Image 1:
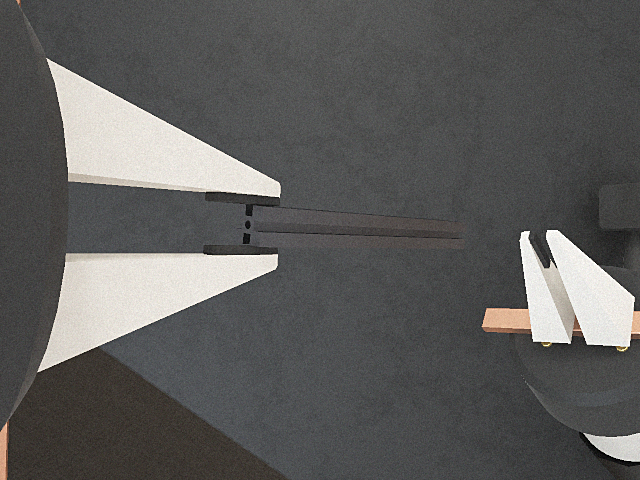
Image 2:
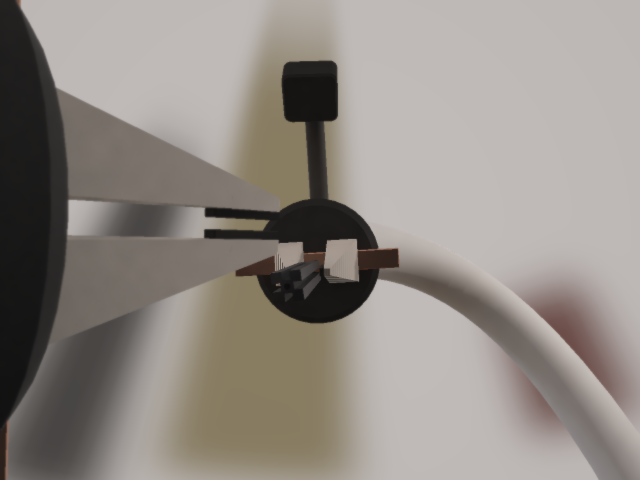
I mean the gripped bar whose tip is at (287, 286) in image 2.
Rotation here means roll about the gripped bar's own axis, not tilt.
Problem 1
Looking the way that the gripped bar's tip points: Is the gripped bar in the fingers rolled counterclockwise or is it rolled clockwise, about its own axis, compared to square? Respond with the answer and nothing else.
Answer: Clockwise

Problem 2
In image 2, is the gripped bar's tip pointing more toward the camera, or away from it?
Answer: Toward
